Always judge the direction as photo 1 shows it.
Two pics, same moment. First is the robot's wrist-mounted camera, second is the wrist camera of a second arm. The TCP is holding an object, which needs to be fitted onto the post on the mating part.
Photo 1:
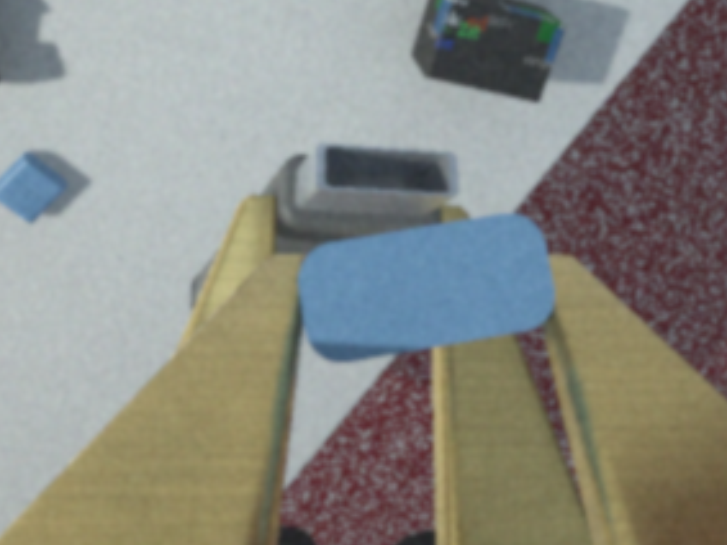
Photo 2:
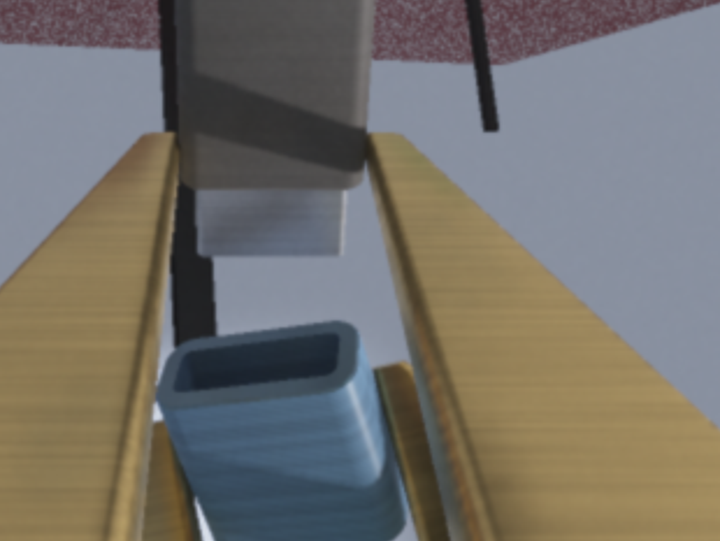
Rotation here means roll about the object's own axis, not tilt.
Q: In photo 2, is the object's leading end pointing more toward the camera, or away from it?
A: toward
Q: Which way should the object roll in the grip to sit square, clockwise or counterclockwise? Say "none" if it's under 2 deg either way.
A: clockwise
